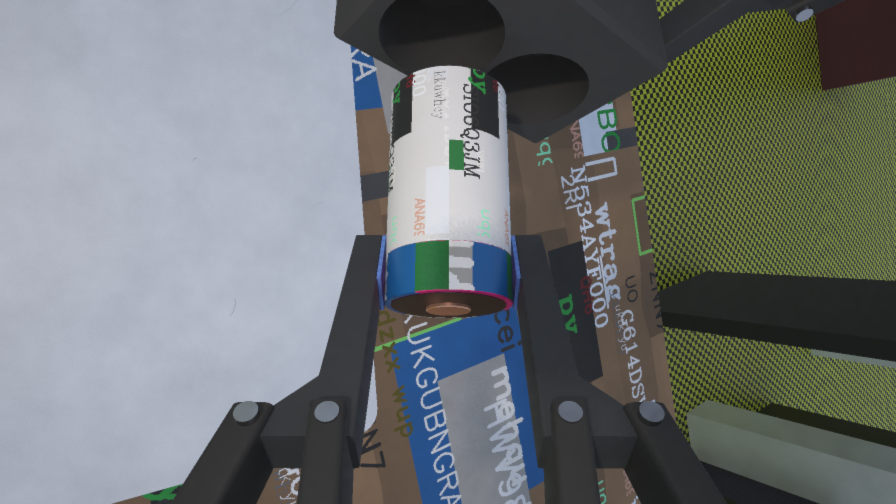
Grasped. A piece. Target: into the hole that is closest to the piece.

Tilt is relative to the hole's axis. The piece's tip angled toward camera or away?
toward

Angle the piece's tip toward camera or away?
away

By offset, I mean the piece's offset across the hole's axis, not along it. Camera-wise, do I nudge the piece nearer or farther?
nearer

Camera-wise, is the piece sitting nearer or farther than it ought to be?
farther

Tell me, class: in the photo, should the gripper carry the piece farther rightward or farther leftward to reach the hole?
It should carry it farther leftward.

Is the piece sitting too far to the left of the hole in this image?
No

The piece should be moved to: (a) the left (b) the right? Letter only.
a
